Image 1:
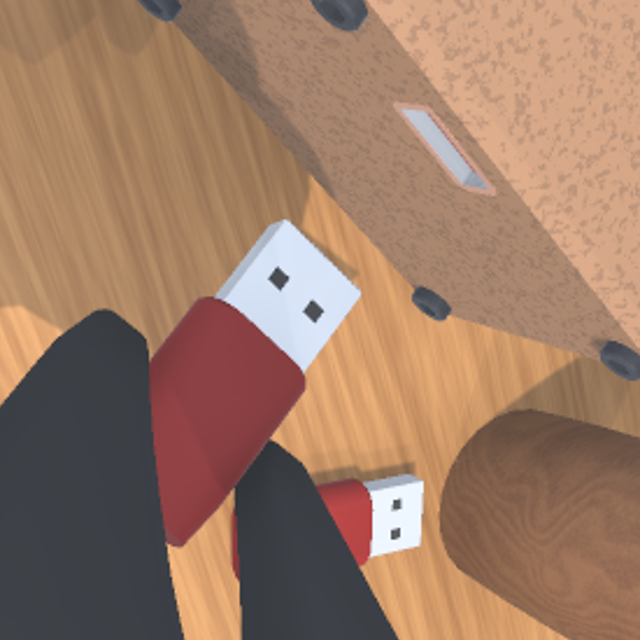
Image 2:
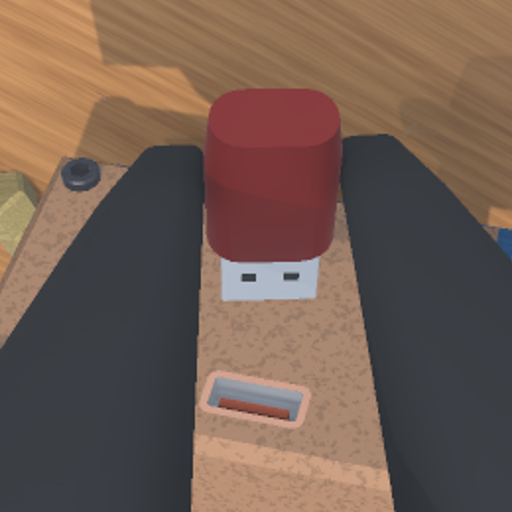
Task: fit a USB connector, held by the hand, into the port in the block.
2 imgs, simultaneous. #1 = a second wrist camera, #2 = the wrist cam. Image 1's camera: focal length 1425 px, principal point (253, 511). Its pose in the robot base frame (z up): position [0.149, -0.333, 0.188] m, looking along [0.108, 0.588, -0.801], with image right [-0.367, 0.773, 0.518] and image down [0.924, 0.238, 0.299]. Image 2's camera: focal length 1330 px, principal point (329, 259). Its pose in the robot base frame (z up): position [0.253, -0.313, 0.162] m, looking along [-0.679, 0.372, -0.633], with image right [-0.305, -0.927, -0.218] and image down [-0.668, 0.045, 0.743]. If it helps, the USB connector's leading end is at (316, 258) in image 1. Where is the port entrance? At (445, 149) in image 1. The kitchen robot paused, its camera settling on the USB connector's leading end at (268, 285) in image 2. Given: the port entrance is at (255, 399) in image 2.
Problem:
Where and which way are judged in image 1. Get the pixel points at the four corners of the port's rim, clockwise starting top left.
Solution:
(399, 108), (428, 111), (490, 189), (461, 184)

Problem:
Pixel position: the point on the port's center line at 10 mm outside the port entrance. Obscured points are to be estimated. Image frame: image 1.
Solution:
(391, 222)

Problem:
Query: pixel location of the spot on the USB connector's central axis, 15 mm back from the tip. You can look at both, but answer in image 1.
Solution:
(238, 362)

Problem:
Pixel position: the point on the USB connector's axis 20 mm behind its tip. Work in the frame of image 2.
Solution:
(271, 196)

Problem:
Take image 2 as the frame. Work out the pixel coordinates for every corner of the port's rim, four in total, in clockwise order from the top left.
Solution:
(216, 376), (304, 392), (295, 422), (206, 405)

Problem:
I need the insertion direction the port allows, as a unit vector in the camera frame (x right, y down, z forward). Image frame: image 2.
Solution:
[0.00, 0.65, 0.76]

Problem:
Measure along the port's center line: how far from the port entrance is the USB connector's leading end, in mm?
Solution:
16.7 mm

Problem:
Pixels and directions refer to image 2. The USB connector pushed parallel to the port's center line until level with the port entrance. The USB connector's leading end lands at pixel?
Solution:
(272, 362)

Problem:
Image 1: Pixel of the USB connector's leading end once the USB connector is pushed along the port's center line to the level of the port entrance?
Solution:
(405, 139)

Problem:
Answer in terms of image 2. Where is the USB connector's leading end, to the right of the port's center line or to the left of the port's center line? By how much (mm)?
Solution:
2.6 mm right

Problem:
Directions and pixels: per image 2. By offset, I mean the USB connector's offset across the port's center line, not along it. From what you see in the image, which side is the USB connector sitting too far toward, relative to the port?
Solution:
The right

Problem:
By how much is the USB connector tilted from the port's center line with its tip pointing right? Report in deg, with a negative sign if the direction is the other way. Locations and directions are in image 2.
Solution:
-3

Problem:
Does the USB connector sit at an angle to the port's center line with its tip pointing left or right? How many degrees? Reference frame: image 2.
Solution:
3 degrees left

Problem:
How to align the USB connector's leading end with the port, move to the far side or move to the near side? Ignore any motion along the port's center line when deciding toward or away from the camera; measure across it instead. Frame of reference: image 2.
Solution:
Near side

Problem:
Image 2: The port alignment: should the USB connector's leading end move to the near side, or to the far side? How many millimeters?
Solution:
6.0 mm to the near side

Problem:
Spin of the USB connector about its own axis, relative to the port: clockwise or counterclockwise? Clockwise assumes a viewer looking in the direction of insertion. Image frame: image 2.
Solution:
Counterclockwise

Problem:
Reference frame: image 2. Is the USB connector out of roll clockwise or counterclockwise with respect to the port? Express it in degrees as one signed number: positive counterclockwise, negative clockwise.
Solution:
17

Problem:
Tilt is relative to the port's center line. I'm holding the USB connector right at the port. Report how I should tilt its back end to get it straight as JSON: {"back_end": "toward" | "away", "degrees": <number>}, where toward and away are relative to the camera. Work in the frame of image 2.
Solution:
{"back_end": "away", "degrees": 8}

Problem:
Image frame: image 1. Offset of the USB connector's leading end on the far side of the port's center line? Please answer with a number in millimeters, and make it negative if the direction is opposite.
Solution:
5.0

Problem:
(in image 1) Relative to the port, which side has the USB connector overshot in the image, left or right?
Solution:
Left

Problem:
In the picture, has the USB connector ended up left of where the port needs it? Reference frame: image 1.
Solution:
Yes
